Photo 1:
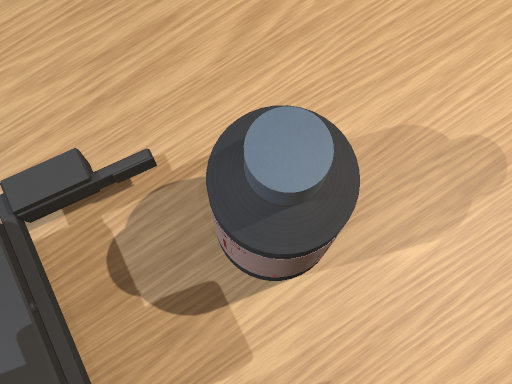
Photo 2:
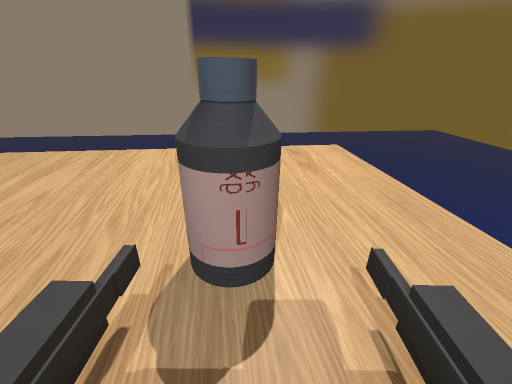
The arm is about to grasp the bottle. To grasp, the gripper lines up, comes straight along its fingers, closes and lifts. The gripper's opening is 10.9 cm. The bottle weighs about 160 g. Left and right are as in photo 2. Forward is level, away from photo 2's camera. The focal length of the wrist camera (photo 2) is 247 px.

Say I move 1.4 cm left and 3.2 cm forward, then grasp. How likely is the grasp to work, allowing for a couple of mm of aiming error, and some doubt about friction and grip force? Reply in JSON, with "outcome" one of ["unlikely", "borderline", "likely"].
{"outcome": "likely"}
